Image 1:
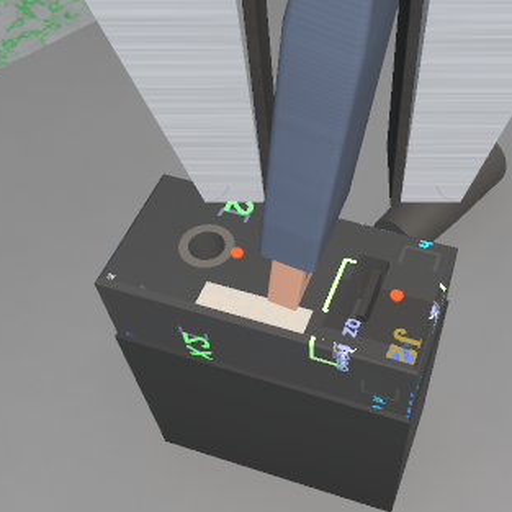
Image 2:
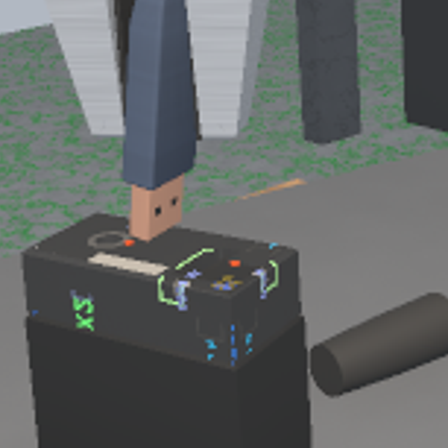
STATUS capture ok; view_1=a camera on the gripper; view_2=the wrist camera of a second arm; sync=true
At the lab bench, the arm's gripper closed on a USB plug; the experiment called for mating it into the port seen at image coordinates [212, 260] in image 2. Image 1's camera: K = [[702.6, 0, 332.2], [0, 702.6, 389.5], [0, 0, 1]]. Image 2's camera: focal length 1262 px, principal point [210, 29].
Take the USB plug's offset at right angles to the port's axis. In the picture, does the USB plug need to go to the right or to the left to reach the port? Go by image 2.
It needs to go to the right.

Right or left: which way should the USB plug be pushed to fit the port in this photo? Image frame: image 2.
It should be pushed to the right.

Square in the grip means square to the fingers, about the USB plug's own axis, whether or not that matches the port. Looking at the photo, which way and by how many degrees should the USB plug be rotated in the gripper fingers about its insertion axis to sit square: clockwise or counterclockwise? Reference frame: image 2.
counterclockwise, 19°

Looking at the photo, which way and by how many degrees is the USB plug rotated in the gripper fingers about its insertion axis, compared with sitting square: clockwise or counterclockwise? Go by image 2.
clockwise, 19°

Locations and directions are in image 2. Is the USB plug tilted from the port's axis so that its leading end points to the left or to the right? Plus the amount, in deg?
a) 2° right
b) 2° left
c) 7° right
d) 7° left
d

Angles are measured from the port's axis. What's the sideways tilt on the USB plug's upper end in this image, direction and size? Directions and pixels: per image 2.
Right, 7°

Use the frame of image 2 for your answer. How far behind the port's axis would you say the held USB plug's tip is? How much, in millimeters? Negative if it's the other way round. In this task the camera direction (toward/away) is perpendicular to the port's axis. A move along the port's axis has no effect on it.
-0.5

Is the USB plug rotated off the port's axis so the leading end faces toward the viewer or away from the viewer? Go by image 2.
Away

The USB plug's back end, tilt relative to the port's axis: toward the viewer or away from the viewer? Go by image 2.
Toward
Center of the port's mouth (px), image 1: [363, 287]
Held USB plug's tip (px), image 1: [295, 274]
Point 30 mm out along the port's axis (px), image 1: [373, 136]
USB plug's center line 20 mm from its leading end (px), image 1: [313, 180]
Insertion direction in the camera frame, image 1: [0.00, 0.49, 0.87]
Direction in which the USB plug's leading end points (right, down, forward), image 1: [-0.16, 0.43, 0.89]
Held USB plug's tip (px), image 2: [155, 228]
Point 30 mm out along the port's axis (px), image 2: [202, 120]
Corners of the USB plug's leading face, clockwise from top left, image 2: [129, 235], [163, 215], [181, 221], [147, 242]
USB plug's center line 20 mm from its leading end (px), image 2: [161, 137]
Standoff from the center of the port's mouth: 8.1 mm
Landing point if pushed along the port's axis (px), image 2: [158, 265]
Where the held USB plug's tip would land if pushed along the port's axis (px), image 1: [297, 307]
